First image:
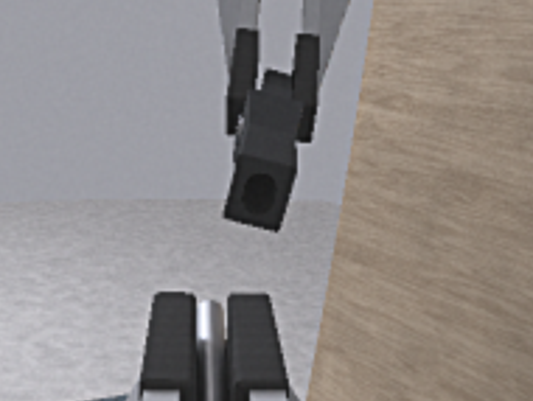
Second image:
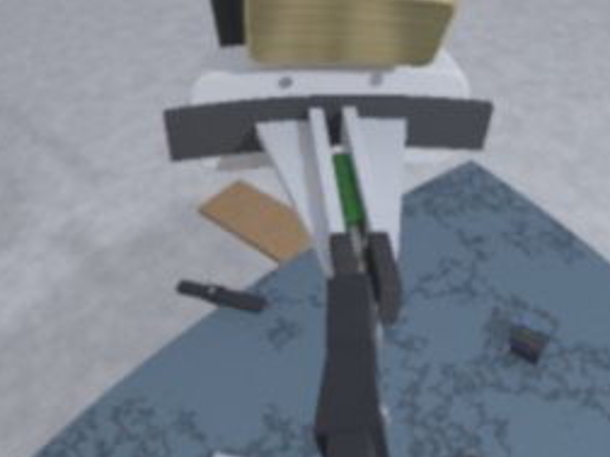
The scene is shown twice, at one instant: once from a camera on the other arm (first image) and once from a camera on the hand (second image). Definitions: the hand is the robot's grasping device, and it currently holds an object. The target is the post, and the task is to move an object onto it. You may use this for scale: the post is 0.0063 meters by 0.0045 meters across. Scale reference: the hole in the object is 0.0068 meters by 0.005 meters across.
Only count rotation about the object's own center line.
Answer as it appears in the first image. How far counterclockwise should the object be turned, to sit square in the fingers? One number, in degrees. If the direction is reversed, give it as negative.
10.0

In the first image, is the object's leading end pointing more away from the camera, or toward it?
Toward

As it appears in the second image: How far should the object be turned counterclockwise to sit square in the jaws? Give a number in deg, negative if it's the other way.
-10.0

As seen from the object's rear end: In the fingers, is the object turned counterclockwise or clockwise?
Counterclockwise

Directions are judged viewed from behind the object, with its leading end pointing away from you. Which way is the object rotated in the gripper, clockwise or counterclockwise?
Counterclockwise

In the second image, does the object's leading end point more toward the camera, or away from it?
Away
